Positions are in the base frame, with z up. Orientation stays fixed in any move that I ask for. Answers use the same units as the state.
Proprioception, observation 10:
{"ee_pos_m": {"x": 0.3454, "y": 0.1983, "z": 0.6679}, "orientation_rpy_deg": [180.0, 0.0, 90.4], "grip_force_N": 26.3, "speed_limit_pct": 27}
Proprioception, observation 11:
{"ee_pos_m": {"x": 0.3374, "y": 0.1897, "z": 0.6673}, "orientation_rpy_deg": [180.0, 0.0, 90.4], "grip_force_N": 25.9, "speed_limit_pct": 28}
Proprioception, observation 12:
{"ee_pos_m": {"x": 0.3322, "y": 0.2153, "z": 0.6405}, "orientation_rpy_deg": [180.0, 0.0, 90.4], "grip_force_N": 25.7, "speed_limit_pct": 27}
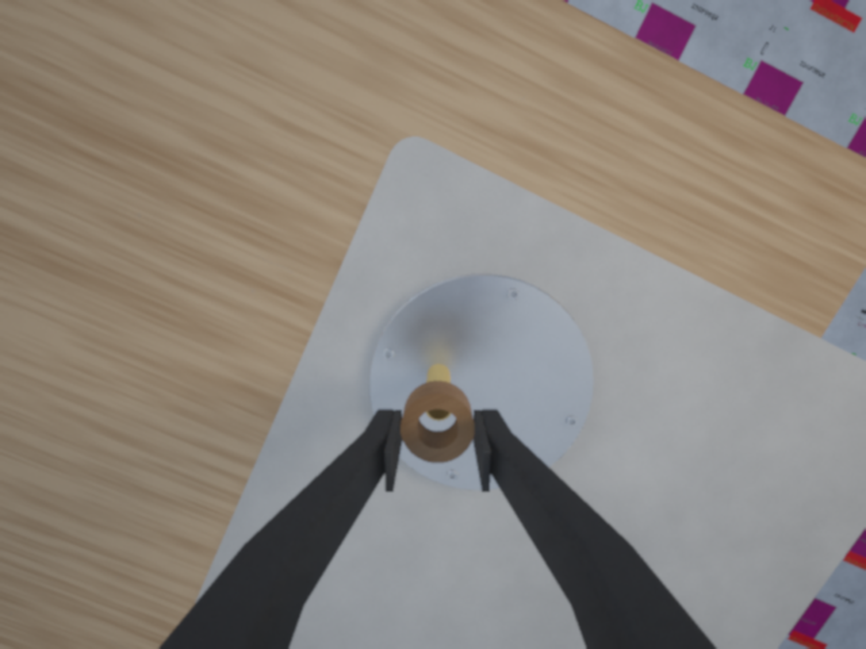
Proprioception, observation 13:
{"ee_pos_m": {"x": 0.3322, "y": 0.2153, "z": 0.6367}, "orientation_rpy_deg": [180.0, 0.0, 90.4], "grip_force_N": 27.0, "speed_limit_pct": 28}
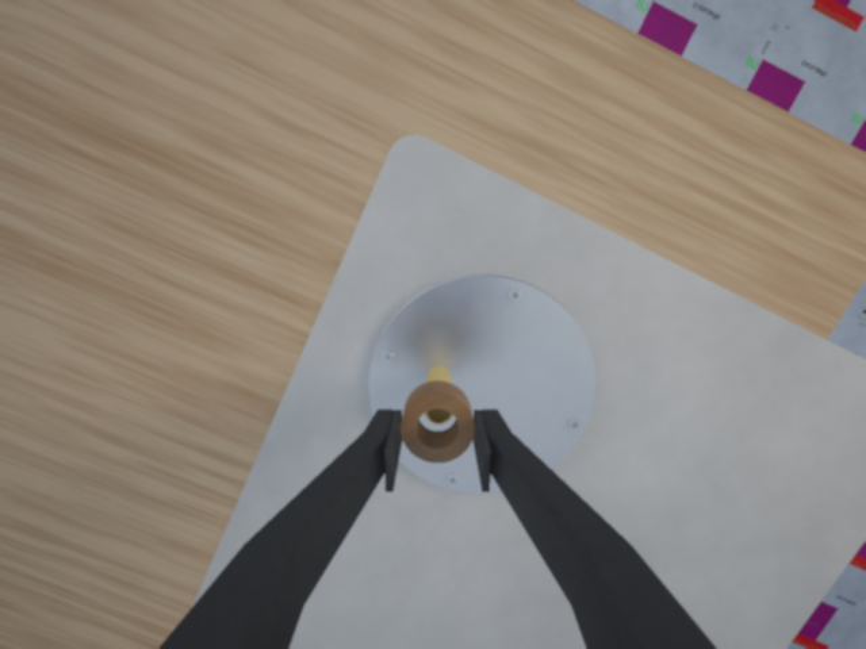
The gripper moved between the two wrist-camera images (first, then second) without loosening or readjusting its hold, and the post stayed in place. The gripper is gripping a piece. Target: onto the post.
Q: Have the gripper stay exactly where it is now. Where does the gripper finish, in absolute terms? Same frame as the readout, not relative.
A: {"x": 0.3322, "y": 0.2153, "z": 0.6367}

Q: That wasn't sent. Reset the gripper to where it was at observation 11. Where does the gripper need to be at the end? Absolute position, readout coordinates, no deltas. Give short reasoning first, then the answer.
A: Now at {"x": 0.3322, "y": 0.2153, "z": 0.6367}
Move by {"x": 0.0052, "y": -0.0256, "z": 0.0306}
x: 0.3322 + 0.0052 = 0.3374
y: 0.2153 - 0.0256 = 0.1897
z: 0.6367 + 0.0306 = 0.6673
Answer: {"x": 0.3374, "y": 0.1897, "z": 0.6673}
